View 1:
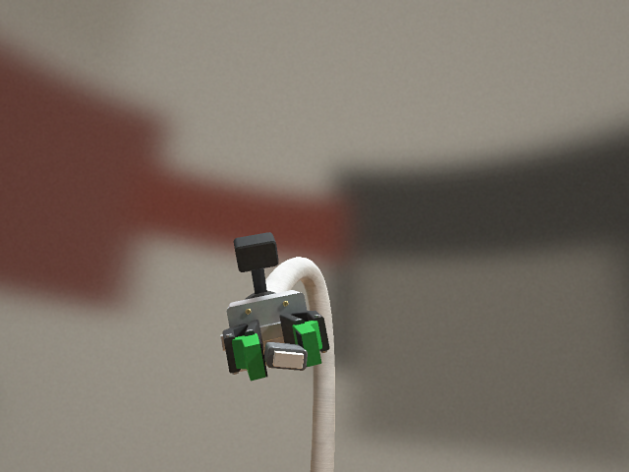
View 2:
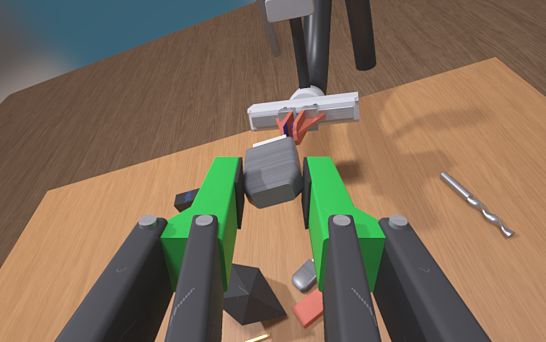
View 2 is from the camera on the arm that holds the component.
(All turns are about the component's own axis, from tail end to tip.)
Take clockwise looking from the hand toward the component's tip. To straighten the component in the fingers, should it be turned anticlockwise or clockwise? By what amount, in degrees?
18° clockwise
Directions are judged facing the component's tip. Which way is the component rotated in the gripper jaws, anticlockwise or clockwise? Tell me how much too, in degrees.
18° clockwise
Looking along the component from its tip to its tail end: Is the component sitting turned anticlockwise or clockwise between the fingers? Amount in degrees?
18° clockwise
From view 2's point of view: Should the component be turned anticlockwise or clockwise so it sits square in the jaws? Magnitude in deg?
18° clockwise
